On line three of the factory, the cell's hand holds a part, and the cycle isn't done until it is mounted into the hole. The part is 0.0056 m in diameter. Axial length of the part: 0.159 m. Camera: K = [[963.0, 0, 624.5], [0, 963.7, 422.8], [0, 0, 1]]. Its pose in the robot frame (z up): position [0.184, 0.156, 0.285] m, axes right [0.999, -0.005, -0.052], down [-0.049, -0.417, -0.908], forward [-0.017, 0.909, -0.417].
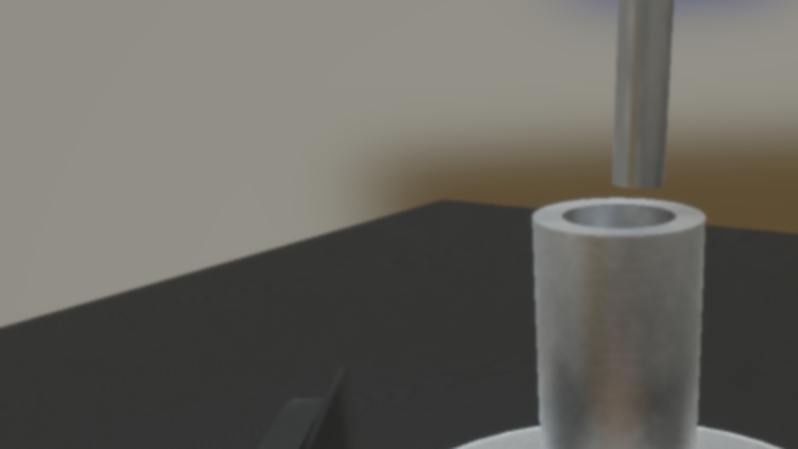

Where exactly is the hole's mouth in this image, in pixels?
(619, 215)
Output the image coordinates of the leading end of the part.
(638, 183)
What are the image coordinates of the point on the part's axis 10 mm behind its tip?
(642, 85)
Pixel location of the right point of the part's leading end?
(664, 185)
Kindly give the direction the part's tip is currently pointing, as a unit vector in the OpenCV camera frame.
[-0.04, 0.91, 0.41]
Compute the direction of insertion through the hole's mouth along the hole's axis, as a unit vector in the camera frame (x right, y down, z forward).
[0.00, 0.91, 0.41]
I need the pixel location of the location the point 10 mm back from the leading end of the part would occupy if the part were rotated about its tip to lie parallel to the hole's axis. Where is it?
(639, 84)
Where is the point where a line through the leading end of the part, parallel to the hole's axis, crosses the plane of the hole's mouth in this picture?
(638, 208)
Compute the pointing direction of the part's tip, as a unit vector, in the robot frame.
[-0.09, -0.01, -1.00]
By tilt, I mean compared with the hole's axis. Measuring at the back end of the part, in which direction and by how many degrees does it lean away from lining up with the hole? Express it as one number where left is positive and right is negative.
-2°
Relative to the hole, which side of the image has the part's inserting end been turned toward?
Left
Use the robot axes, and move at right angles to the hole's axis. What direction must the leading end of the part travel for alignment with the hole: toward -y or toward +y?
-y
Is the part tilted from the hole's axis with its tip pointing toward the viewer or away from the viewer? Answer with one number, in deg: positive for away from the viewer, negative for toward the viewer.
0
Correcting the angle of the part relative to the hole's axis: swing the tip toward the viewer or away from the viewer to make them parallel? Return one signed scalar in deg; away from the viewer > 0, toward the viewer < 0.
0
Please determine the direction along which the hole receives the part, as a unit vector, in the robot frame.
[-0.06, 0.00, -1.00]
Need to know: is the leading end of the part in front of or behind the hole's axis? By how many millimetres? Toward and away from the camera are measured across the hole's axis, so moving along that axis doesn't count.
behind, 3.3 mm
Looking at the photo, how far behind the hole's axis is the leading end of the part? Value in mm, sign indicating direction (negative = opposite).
3.3
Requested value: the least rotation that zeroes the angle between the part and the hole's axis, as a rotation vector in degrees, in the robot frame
[0, -2, 0]
